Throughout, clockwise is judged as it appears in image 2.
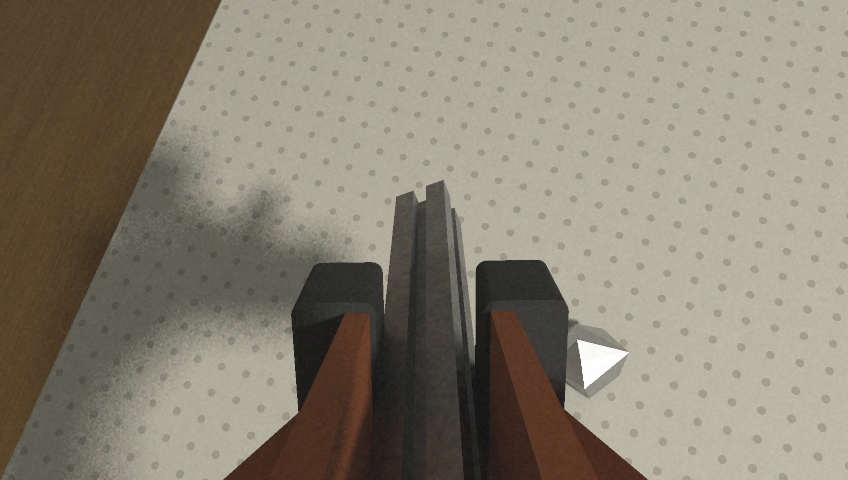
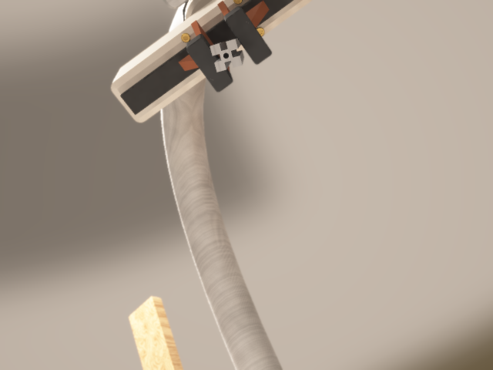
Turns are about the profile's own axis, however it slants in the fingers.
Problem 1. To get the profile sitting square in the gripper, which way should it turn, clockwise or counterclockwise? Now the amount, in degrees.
Counterclockwise, 20°

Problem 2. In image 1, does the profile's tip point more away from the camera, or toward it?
Away
